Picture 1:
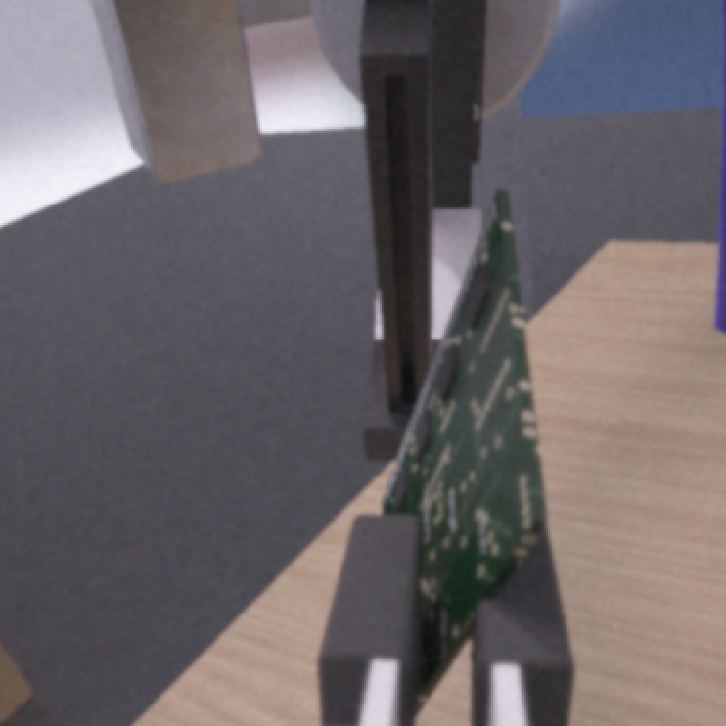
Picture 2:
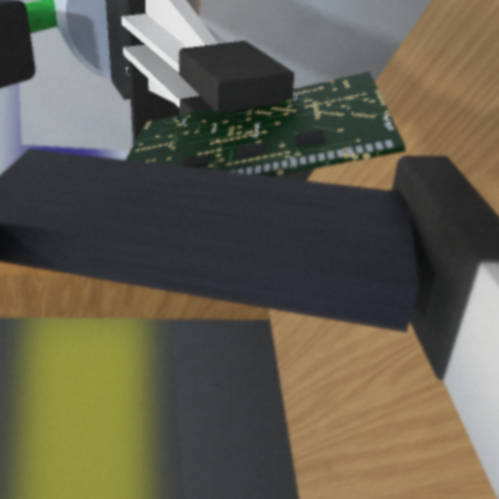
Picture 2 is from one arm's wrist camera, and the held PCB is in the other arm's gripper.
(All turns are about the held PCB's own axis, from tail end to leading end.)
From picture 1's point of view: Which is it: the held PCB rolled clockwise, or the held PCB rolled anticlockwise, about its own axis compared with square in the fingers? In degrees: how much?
clockwise, 16°
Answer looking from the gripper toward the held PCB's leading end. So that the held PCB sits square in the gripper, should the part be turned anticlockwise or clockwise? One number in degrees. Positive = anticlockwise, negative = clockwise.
16
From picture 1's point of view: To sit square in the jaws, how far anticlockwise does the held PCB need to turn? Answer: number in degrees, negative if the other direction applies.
16
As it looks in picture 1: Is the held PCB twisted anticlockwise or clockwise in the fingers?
clockwise
